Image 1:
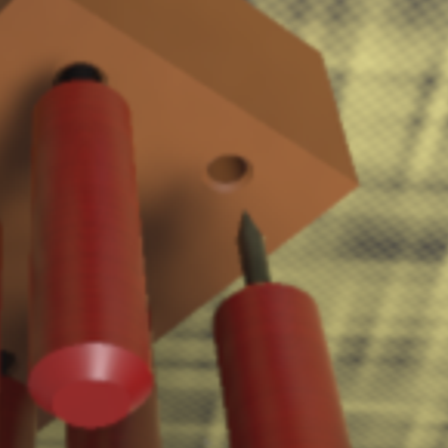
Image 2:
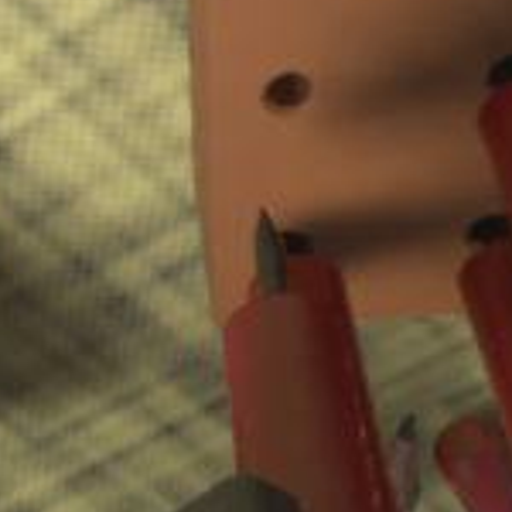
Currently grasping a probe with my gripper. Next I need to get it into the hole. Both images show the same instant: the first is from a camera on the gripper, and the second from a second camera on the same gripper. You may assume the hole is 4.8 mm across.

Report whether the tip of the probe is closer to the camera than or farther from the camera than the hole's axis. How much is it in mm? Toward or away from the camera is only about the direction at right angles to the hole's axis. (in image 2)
3 mm farther
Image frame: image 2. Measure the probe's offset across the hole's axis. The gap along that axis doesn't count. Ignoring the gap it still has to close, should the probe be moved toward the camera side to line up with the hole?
Yes
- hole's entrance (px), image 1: (228, 173)
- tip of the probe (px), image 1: (244, 210)
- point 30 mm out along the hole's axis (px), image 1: (263, 383)
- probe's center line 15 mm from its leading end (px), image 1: (265, 317)
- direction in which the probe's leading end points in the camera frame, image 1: [-0.03, -0.57, 0.82]
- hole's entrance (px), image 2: (290, 94)
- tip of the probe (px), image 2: (262, 208)
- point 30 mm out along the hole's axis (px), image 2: (346, 324)
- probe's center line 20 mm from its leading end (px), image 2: (289, 378)
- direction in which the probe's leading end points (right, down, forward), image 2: [0.00, -0.60, 0.80]
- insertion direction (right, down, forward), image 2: [-0.03, -0.59, 0.81]
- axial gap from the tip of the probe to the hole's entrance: 12 mm
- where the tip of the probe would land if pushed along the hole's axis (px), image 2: (246, 125)
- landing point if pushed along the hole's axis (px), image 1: (231, 136)
